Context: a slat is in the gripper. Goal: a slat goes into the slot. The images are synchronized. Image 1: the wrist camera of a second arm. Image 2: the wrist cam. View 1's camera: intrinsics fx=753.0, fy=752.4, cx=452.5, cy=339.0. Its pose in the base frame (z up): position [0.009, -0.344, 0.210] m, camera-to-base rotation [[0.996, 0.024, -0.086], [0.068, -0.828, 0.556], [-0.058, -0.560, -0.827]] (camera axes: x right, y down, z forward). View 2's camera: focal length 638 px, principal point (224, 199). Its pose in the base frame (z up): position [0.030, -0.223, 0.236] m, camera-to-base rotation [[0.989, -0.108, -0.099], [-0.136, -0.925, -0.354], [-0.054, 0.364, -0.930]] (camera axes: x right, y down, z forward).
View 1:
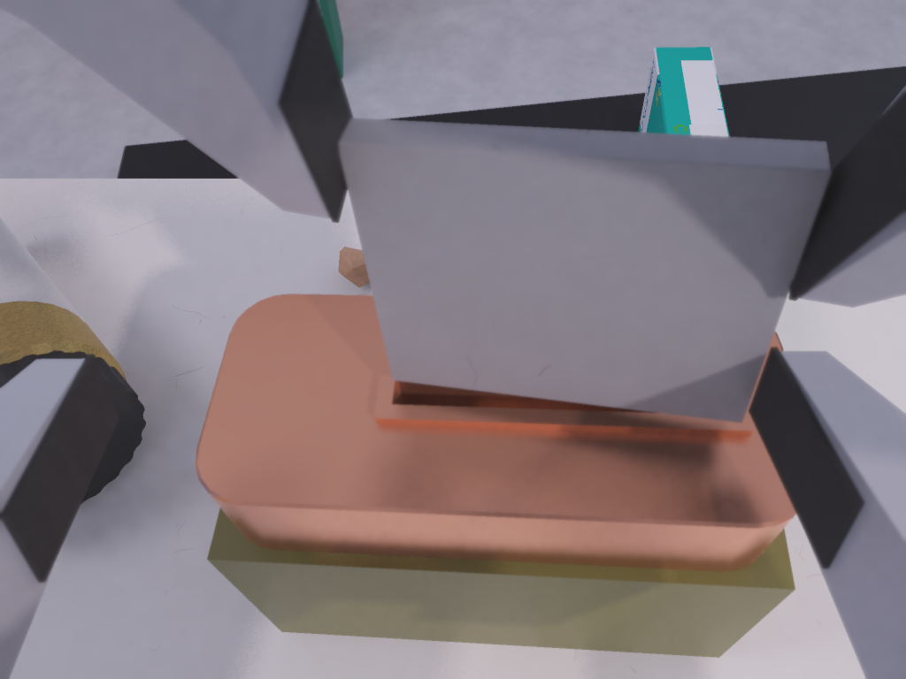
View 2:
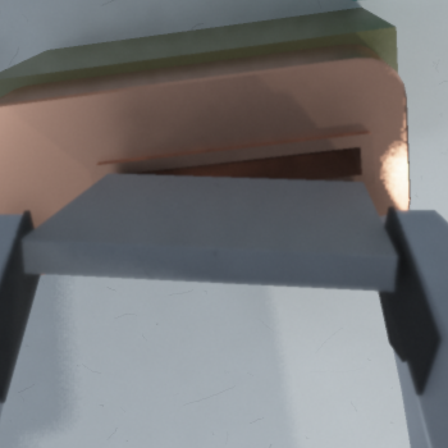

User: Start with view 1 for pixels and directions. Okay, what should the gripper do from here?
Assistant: Swing the slat's tail end 3° right and 7° toward the camera, pivoting on its leading end. Twist it 8° counterclockwise, as seen from its tail end. Shift the slat 1.9 mm away from the camera. Then guide it straight in.

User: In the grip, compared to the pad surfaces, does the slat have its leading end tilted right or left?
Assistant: right
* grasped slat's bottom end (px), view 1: (561, 387)
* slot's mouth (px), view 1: (560, 392)
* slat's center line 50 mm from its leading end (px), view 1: (570, 149)
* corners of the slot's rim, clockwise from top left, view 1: (396, 371), (730, 381), (736, 415), (391, 404)
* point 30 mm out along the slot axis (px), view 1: (572, 293)
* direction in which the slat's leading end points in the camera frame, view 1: [0.08, 0.66, 0.75]
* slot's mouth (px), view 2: (233, 175)
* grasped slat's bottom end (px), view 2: (232, 189)
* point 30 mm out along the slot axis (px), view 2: (227, 224)
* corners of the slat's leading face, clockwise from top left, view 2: (108, 173), (363, 181), (361, 206), (108, 197)
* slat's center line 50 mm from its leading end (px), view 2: (204, 262)
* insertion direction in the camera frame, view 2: [0.05, -0.36, 0.93]
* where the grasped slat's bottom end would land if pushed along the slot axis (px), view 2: (233, 182)
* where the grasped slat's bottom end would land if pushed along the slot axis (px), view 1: (559, 401)
